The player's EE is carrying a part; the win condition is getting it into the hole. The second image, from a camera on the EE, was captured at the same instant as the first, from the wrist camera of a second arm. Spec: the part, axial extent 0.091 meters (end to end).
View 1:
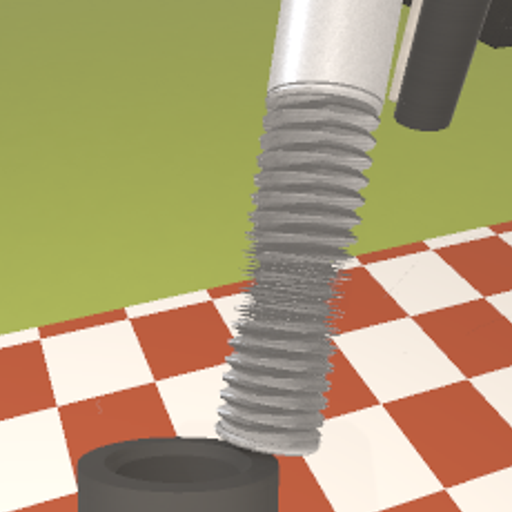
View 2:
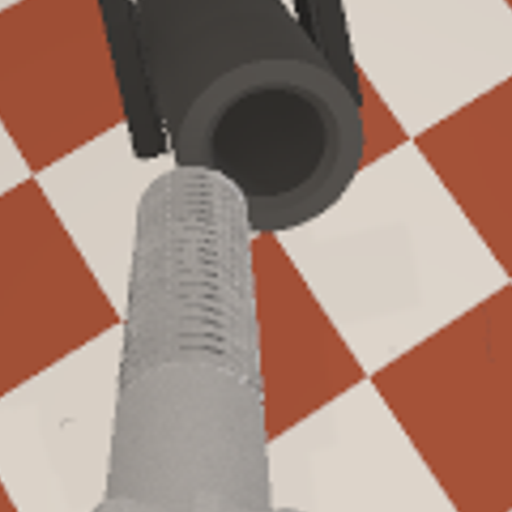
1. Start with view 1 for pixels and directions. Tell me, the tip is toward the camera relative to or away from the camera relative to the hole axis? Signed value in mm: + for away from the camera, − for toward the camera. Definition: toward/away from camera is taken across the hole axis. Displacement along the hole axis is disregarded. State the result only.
8
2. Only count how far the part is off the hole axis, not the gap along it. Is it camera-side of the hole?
No.
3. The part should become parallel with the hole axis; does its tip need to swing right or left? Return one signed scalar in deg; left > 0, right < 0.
-8
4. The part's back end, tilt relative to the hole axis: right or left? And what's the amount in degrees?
8° right
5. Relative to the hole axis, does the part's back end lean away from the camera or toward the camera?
toward
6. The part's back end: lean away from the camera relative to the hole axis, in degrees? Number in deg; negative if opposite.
-2
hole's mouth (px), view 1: (178, 459)
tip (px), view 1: (265, 439)
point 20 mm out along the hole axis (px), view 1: (178, 312)
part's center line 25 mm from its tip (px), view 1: (295, 268)
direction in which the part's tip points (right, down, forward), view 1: [-0.14, 0.98, 0.14]
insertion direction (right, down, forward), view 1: [0.00, 1.00, 0.10]
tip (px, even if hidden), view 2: (192, 214)
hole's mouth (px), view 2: (271, 148)
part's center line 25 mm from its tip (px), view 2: (191, 308)
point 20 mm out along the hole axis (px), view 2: (304, 215)
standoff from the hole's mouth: 1 mm
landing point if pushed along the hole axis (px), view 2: (191, 210)
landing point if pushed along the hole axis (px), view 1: (265, 447)
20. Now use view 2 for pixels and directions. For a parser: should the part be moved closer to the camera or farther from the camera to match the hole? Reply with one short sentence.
It should be moved closer to the camera.
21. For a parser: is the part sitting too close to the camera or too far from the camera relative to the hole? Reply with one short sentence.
It is too far from the camera.
